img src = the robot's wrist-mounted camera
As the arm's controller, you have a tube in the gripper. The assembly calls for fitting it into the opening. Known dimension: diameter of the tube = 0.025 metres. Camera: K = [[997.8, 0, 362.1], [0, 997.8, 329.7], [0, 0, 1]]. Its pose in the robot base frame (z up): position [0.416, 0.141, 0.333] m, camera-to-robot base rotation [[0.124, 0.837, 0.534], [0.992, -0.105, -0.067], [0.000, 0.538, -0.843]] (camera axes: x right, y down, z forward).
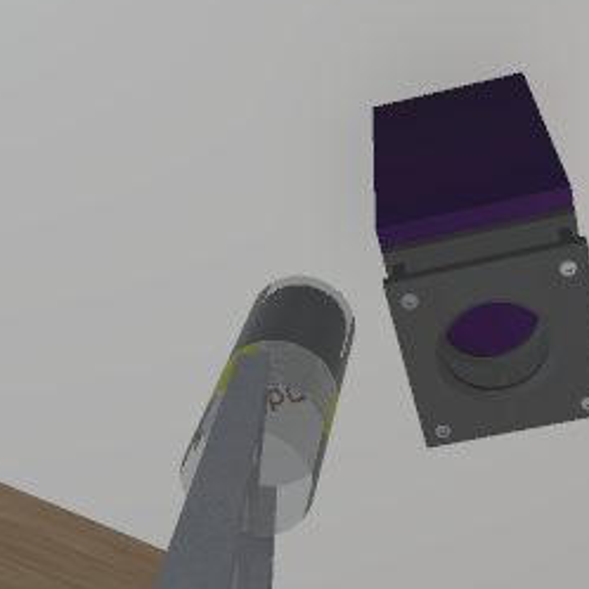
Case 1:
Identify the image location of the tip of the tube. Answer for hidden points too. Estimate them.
[303, 321]

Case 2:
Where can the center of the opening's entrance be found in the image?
[496, 351]

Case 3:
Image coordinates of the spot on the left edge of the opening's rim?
[443, 354]

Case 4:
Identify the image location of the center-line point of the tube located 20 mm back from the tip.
[288, 364]

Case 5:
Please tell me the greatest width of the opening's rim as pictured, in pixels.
107

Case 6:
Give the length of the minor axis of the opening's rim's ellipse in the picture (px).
87

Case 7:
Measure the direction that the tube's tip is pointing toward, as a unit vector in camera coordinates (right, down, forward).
[0.11, -0.48, 0.87]

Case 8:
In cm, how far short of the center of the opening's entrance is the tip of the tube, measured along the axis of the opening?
1.00 cm

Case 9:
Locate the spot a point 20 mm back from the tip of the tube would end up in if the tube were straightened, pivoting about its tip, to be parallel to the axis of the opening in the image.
[299, 369]

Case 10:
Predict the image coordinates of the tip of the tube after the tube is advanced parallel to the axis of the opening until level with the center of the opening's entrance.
[305, 299]

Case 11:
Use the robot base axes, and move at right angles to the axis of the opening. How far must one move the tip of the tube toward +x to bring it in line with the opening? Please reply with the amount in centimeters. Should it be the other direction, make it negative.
+2.11

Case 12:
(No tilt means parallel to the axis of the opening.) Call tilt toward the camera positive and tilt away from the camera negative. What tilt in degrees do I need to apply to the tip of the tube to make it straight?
+4°

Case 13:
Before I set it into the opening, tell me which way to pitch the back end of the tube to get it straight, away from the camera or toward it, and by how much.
Away from the camera by 4°

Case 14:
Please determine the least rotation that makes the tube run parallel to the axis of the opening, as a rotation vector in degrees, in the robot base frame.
[-6, 4, 0]

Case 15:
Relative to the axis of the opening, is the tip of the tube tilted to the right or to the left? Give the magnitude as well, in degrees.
6° right

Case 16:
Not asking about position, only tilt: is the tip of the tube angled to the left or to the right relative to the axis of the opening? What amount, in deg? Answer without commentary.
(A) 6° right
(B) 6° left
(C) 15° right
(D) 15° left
A

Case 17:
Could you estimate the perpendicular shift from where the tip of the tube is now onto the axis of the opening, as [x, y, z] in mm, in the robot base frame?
[21.1, 45.9, 0.0]

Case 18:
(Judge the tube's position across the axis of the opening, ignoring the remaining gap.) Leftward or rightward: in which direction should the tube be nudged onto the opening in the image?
Rightward

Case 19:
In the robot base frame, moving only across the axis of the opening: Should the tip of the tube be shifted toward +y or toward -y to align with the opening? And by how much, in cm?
4.59 cm +y

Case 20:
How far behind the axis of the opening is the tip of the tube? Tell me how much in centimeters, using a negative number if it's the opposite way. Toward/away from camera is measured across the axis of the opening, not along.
-1.88

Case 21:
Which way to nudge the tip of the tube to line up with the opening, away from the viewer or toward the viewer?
Away

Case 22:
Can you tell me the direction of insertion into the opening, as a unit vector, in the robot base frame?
[0.00, 0.00, -1.00]
